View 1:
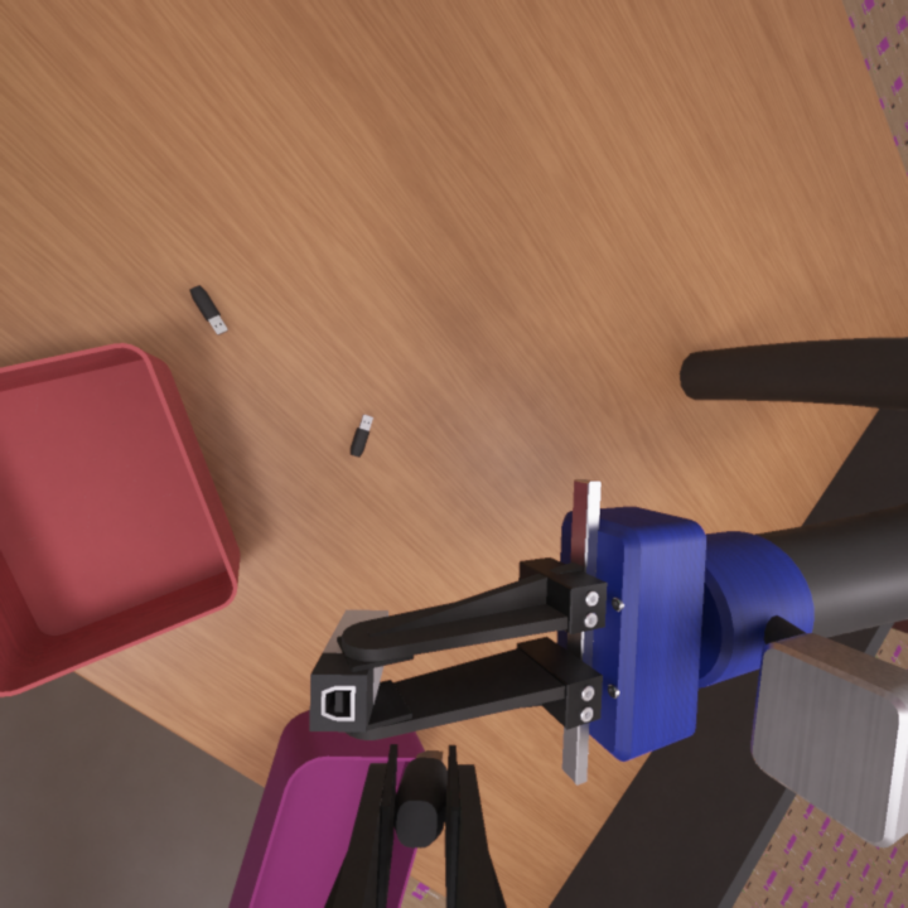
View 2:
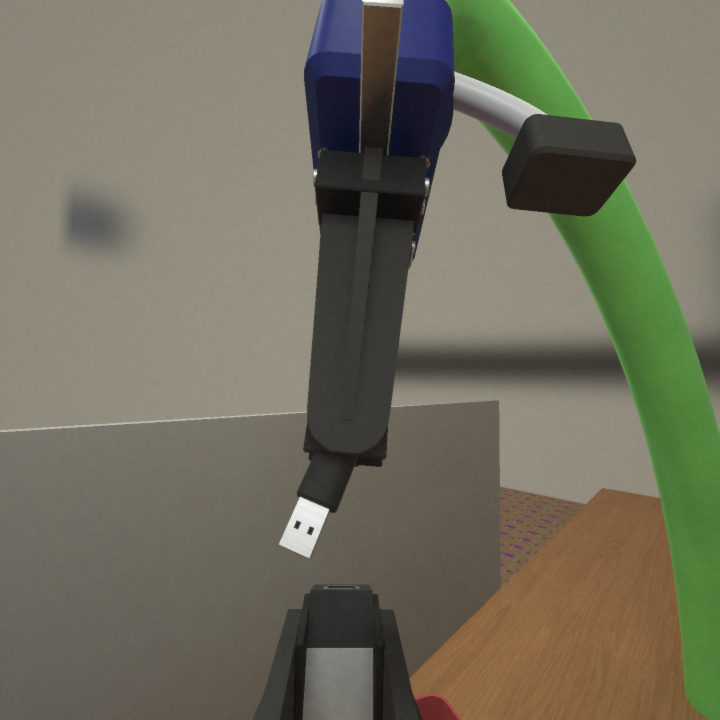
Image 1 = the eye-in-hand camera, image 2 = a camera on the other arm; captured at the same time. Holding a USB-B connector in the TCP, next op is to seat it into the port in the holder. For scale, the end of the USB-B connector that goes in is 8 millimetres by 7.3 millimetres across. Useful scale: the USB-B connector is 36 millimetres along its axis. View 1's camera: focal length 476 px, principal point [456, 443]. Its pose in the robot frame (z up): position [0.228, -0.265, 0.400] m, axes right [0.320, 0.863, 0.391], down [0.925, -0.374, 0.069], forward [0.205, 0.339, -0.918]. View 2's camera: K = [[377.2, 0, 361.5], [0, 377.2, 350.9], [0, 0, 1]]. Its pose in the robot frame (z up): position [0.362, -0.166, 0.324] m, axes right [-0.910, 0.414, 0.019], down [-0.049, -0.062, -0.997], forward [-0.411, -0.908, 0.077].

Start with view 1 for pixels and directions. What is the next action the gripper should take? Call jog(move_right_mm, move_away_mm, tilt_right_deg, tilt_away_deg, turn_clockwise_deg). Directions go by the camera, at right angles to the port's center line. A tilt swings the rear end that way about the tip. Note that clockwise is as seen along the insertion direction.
jog(-29.7, -6.1, 6, 20, -1)

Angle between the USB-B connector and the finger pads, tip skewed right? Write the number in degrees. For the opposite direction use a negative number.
4

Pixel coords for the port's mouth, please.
[338, 703]

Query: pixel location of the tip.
[429, 766]

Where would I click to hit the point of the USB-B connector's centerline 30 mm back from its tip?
[419, 812]

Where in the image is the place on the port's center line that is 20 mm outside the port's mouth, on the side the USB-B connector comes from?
[319, 750]

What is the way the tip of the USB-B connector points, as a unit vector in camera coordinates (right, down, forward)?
[0.02, 0.31, 0.95]

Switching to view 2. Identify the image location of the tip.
[295, 552]

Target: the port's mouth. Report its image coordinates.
[341, 587]

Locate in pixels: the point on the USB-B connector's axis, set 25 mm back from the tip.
[335, 457]

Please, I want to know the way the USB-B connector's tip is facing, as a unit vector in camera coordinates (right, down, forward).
[-0.36, 0.80, -0.47]

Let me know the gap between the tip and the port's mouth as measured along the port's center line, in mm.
9.6 mm

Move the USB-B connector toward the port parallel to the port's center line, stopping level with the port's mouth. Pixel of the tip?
[291, 599]

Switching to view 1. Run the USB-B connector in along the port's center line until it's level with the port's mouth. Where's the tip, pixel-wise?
[431, 742]
